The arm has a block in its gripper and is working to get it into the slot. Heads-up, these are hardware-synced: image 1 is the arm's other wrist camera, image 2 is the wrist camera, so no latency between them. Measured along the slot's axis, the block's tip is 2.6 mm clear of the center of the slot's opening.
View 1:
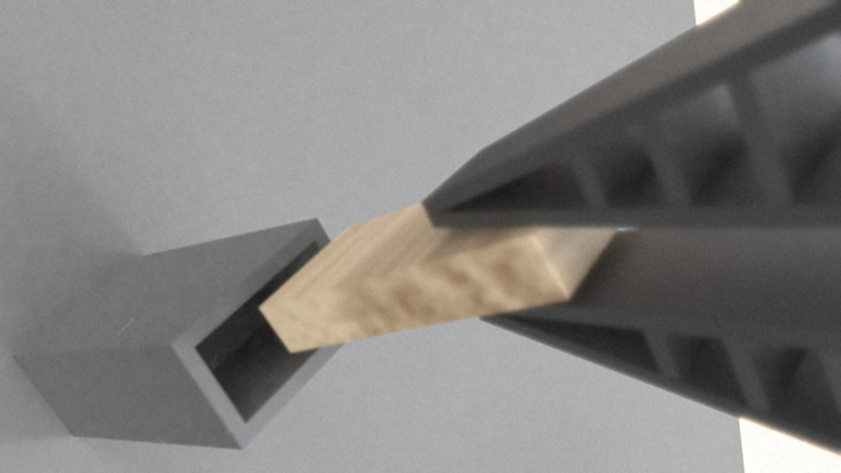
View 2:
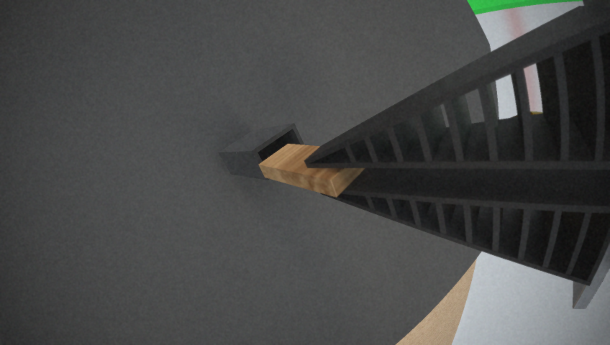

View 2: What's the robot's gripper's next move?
Tilt the block's back end 5° up in the image and 2° toward the camera, pivoting on its tip. Shift the block 4.6 mm up in the image and 4.6 mm away from the camera. Then guide it straight in.

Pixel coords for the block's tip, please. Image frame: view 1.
(319, 287)

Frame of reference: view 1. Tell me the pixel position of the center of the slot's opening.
(282, 327)

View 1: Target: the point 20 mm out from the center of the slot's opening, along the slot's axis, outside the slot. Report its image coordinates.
(389, 318)

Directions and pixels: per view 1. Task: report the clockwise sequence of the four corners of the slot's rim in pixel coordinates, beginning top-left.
(193, 347), (315, 239), (356, 310), (245, 424)

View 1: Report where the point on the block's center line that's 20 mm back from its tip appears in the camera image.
(422, 258)

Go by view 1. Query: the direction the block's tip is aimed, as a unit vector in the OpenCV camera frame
[-0.67, 0.20, 0.71]

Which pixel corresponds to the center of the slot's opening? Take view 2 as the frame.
(281, 150)

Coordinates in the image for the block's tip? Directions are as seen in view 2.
(276, 160)

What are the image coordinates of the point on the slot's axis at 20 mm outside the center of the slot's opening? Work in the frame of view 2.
(307, 149)

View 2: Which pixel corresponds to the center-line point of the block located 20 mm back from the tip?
(304, 164)

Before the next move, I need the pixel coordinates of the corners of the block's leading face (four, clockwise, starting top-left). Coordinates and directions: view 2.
(258, 164), (287, 143), (292, 156), (264, 177)

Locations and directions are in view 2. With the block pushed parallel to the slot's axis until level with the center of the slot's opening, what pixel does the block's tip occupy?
(273, 160)

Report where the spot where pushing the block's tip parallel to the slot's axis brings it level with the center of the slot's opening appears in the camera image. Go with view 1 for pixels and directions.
(306, 288)
